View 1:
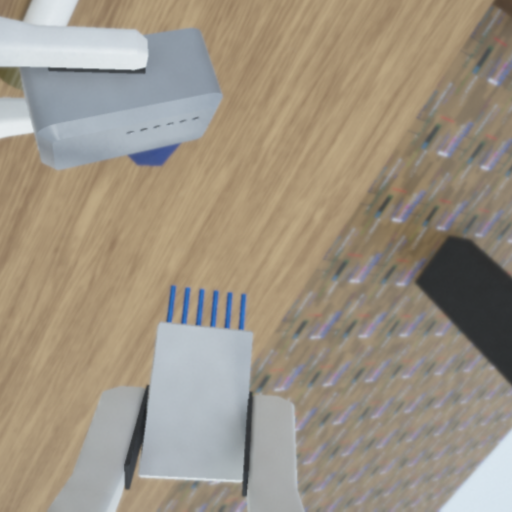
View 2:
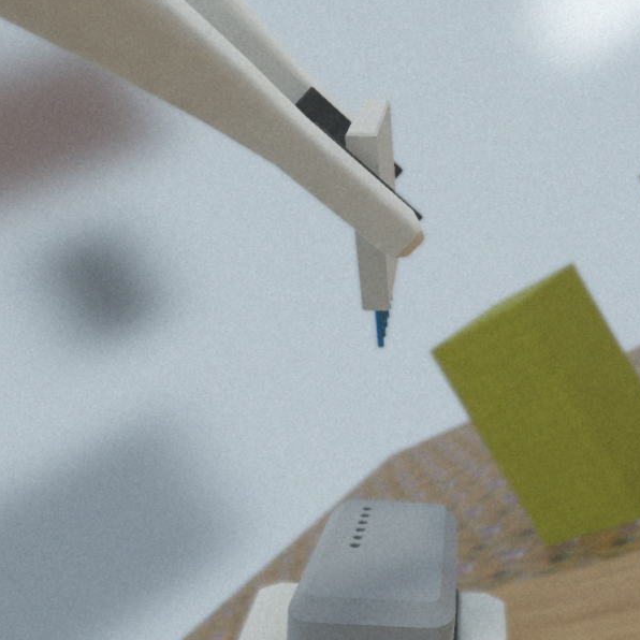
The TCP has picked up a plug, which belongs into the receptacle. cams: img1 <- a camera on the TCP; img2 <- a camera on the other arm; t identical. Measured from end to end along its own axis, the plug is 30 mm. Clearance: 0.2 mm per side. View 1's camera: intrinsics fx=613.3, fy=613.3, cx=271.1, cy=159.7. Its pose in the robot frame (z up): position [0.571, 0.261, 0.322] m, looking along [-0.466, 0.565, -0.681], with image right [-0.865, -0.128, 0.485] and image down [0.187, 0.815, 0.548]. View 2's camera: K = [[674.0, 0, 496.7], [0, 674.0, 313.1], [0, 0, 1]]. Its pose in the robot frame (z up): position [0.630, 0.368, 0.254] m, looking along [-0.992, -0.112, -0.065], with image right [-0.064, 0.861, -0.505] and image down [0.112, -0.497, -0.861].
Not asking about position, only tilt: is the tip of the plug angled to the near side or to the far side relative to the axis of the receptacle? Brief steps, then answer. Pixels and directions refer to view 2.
If it were straight, the plug would be seen about 82° from end-on
It's seen about 58° from end-on
Its rear end leans 82 - 58 = 24° to the near side, so its tip points to the far side
So: Far side

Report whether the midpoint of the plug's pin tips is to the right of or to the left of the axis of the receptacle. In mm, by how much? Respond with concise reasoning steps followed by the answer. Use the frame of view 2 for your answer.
Tip at (385, 321), receptacle at (361, 525)
Gap along the axis ≈ 31.6 mm
Pushed straight in, it lands at (371, 527)
Its miss has a component of 10.2 px right
Scale that way ≈ 6.7 px/mm
Offset = 10.2 / 6.7 = 1.5 mm
So: Right, 1.5 mm

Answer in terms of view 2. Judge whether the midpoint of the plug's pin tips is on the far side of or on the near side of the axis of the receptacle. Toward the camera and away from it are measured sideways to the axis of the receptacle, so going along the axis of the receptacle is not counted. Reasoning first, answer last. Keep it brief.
View 2: tip at (385, 321), receptacle at (361, 525)
View 1: tip at (209, 290), receptacle at (163, 125)
Let g be the gap along the axis, d the offset away from view 2's camera, and s the offset to the right in view 2
s ≈ 1.5 mm
In view 2 it looks 28.4 mm out along the axis: 0.91 g + 0.42 d = 28.4
In view 1 it looks -0.9 mm across the axis (right is positive): 0.99 d - 0.12 s = -0.9
Solving: g = 31.5 mm, d = -0.7 mm
So: Near side

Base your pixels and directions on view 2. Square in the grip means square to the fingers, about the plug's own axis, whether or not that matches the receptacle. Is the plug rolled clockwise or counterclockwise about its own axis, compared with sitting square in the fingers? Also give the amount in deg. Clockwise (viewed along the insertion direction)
Clockwise, 12°
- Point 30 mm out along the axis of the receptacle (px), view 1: (211, 279)
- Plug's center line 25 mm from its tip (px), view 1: (193, 444)
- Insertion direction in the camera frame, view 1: [-0.32, -0.92, 0.23]
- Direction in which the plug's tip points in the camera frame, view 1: [0.06, -0.90, 0.43]
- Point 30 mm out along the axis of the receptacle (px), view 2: (374, 330)
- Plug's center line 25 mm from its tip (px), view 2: (372, 153)
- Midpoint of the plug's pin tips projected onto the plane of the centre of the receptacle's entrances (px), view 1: (159, 129)
